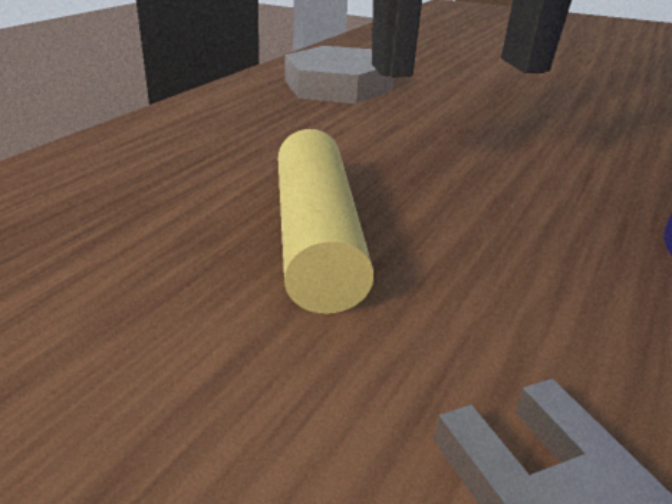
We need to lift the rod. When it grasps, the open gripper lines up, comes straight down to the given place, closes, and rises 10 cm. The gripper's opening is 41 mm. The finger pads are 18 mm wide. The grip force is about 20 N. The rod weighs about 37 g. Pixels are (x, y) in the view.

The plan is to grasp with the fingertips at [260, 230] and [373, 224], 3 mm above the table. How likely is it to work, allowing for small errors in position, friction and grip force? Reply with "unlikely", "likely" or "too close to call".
likely
